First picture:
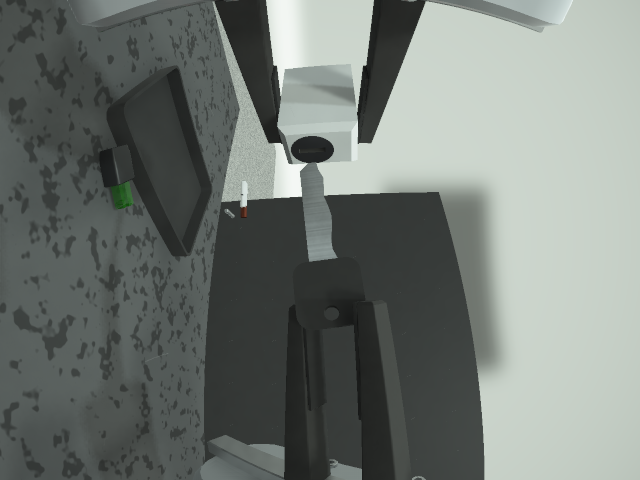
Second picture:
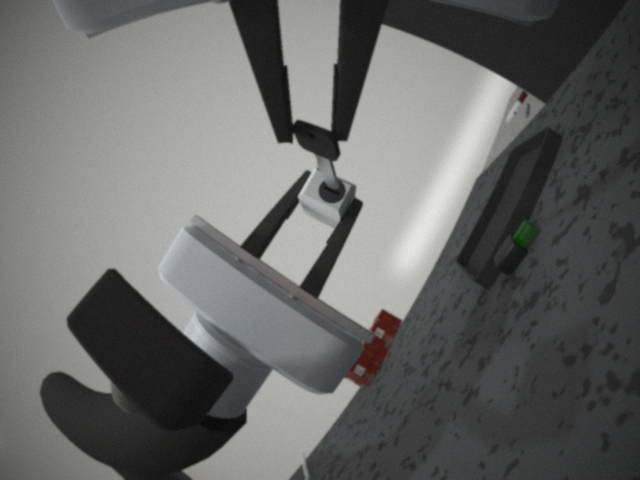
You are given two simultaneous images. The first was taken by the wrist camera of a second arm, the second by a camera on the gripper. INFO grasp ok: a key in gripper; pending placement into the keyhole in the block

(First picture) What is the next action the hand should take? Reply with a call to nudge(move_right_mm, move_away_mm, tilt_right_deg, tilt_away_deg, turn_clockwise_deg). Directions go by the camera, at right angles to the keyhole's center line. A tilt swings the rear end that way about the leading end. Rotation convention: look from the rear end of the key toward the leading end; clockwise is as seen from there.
nudge(-0.1, 0.0, -6, 1, -2)
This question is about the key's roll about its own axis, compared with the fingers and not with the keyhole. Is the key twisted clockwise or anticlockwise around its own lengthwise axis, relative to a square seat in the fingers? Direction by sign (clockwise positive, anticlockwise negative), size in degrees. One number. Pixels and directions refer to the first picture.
32
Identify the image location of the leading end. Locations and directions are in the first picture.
(312, 164)
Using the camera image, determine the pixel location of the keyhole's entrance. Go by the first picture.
(312, 150)
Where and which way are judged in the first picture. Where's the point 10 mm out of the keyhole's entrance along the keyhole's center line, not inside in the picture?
(312, 174)
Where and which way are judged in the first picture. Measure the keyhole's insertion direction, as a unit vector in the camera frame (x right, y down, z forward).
[0.00, -0.92, 0.39]
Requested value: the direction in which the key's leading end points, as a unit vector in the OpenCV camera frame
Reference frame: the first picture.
[-0.11, -0.91, 0.40]
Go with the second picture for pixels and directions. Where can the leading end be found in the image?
(331, 186)
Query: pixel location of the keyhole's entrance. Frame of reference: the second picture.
(332, 190)
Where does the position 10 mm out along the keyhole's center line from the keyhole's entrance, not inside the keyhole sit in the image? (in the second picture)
(331, 183)
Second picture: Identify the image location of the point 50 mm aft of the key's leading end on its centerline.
(313, 130)
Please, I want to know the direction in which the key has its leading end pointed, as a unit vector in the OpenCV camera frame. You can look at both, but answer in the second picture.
[0.17, 0.25, 0.95]
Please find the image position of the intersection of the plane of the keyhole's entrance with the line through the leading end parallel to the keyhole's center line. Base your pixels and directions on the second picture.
(331, 190)
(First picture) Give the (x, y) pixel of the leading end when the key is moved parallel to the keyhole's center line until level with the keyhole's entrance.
(312, 150)
